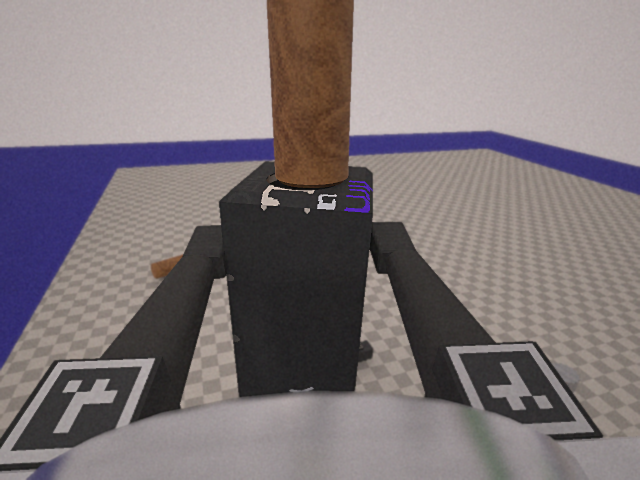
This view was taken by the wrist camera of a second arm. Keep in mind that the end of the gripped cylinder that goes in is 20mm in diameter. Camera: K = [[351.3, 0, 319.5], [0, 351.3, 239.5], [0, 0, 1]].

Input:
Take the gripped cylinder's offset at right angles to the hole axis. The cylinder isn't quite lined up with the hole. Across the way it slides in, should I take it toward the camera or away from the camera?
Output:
away
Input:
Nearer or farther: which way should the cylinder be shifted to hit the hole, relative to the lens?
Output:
Farther
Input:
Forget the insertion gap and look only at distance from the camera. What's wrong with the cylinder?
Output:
Too close to the camera.
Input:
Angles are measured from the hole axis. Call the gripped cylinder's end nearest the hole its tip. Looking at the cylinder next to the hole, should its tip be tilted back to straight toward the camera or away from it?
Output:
Its tip should be tilted back away from the camera.
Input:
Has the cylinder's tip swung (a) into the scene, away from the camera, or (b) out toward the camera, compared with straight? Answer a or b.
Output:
b
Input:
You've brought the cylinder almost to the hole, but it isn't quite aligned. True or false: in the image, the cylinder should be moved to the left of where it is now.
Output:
True
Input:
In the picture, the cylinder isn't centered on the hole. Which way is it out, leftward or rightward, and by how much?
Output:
Rightward, 2 mm
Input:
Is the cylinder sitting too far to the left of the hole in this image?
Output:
No
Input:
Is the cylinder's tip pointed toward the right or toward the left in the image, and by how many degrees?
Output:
Toward the right, 2°
